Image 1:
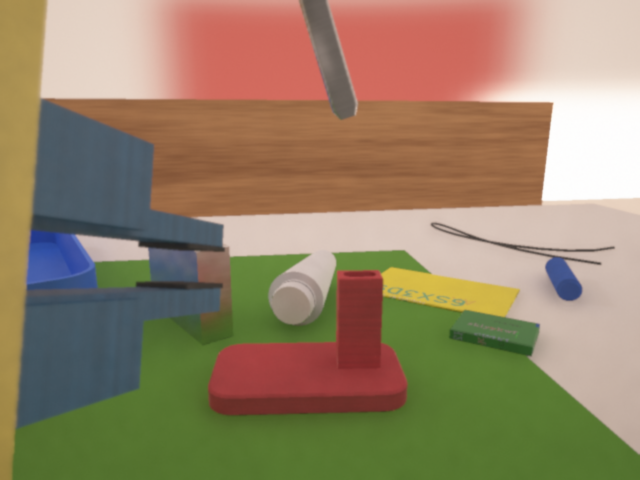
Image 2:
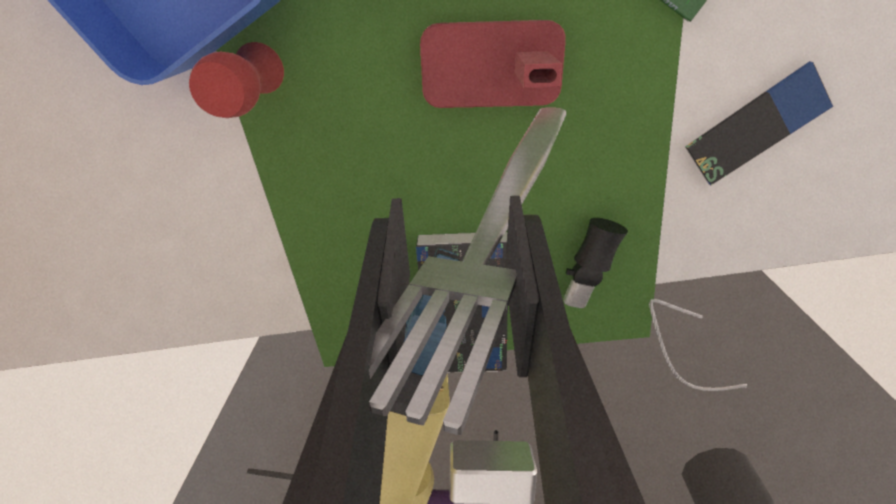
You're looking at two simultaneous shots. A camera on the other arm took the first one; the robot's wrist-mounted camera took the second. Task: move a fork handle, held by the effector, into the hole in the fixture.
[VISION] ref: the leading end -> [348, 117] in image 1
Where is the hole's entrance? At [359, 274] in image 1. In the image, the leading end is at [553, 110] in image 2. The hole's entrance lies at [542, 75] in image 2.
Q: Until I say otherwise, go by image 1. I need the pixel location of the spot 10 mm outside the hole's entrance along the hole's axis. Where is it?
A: [360, 251]
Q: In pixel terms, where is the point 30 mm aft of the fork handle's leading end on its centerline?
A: [324, 40]
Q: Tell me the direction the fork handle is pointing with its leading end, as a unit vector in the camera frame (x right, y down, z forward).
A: [0.31, 0.91, 0.27]
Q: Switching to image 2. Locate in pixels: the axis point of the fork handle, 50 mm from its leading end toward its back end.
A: [531, 152]
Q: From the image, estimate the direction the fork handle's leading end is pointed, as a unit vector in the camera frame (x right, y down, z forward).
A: [0.31, -0.50, 0.81]
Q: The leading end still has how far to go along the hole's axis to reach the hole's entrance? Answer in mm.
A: 65.3 mm
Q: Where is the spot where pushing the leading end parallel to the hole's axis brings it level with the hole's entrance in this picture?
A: [530, 77]
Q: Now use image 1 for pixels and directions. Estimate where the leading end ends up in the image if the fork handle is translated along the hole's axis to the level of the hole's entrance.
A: [345, 274]
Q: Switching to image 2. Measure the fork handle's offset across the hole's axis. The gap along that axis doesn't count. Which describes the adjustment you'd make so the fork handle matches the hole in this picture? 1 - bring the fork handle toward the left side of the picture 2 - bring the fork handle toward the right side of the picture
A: 2
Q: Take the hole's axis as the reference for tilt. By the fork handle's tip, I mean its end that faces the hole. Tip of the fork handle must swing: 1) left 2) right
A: 1
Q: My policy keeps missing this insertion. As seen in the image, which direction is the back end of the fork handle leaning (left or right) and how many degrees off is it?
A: Left, 18 degrees
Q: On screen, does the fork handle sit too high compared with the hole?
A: No
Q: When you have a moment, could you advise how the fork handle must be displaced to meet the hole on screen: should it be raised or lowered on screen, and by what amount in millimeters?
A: Raised, 0.9 mm
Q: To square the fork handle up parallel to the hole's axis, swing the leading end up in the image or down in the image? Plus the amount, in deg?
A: down, 1 degree
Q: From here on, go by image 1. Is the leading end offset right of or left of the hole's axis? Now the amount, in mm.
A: left, 6.1 mm
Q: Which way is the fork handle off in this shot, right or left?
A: It's off to the left.
